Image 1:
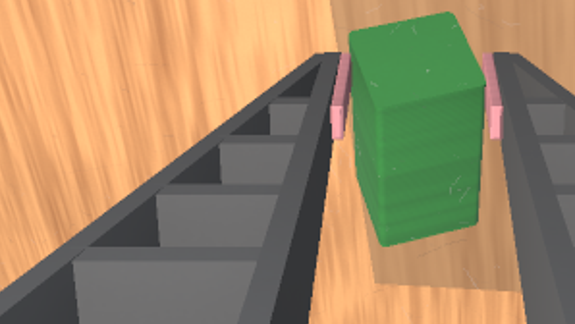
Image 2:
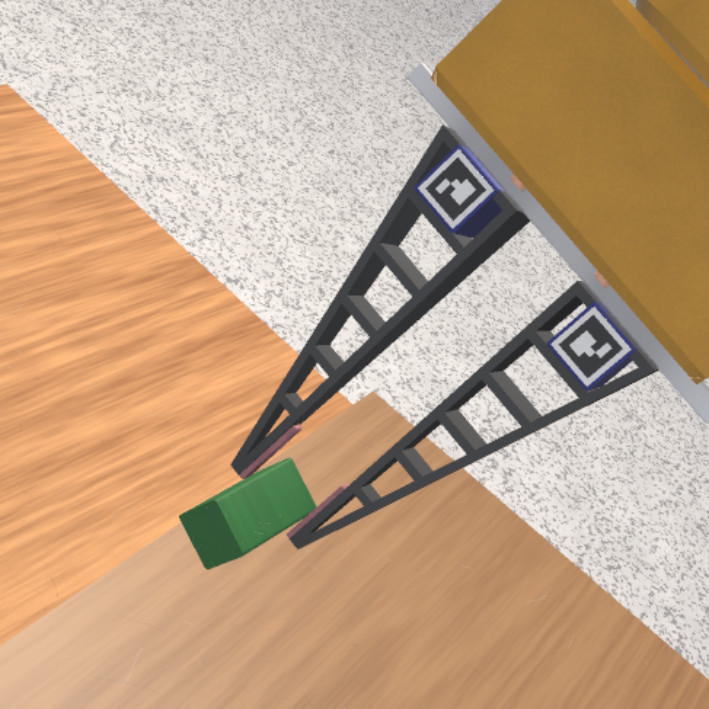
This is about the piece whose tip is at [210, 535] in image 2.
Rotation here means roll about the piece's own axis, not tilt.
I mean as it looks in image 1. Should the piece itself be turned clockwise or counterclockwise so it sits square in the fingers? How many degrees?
17° clockwise
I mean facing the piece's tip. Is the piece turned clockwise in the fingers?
Yes
